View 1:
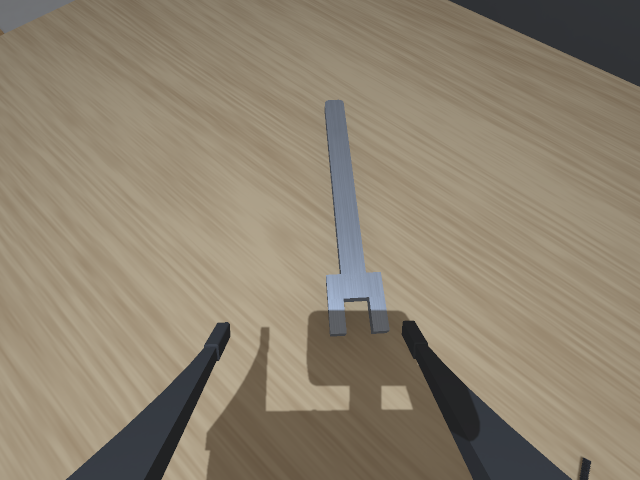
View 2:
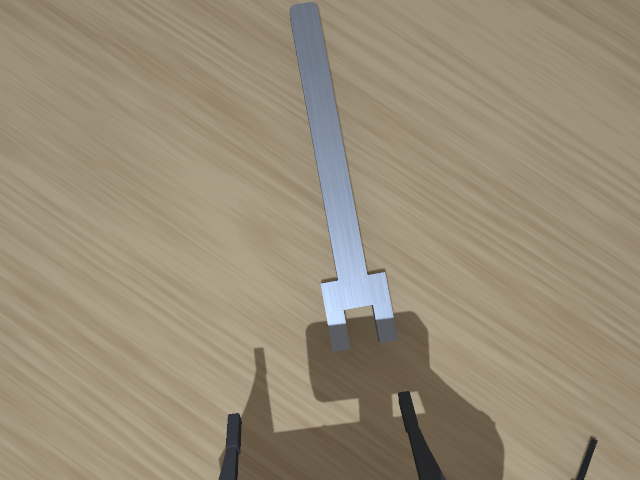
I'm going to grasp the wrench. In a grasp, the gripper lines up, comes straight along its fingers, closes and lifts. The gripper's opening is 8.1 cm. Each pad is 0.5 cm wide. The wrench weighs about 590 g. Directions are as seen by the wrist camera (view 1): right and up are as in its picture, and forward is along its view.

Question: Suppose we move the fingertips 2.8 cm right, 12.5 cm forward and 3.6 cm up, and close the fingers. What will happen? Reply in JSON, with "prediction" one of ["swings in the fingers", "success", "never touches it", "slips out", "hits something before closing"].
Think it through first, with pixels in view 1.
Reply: Open fingertips: (303, 247) and (397, 247)
Their height above the table: 1.6 cm
Way in: clear.
Between the pads: nothing. They close 0.2 cm short of it.
Answer: {"prediction": "never touches it"}

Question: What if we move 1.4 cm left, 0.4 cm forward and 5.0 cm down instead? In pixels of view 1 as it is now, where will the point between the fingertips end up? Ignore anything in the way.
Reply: (286, 429)

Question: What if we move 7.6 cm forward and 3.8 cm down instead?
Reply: (317, 352)

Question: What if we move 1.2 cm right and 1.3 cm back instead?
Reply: (344, 337)

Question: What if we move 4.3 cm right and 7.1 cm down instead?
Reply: (406, 477)

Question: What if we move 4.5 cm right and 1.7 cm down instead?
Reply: (412, 363)

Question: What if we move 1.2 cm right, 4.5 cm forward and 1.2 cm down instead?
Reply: (336, 327)

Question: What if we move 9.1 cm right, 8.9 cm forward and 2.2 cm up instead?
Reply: (438, 266)

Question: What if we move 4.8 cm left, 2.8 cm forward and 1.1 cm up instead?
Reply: (231, 294)
